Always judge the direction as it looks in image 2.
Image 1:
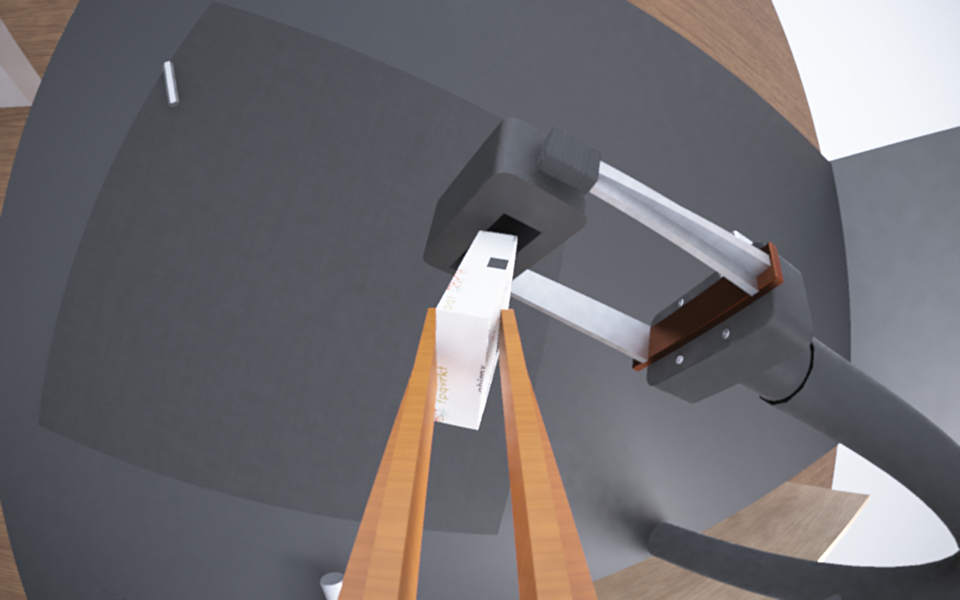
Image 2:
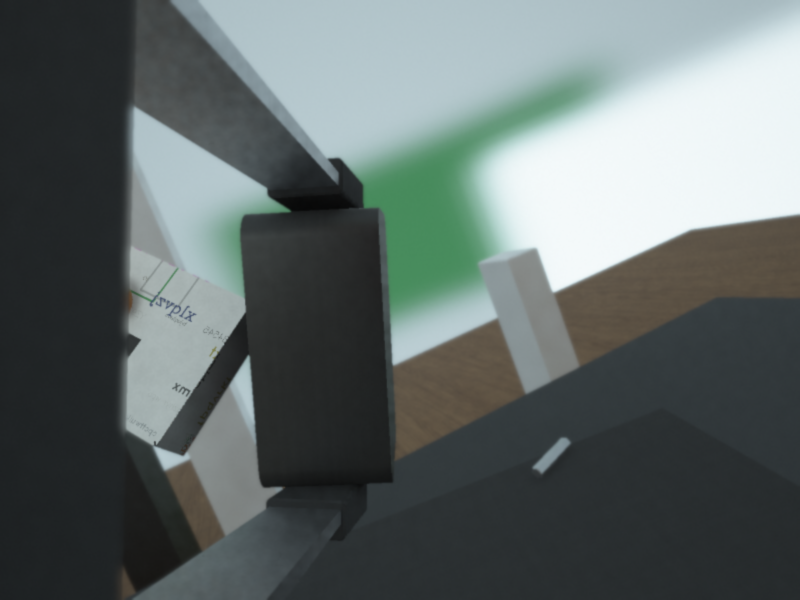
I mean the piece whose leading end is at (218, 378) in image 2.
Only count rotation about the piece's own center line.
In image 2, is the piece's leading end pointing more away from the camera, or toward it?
toward
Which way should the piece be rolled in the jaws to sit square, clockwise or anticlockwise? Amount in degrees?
clockwise, 3 degrees
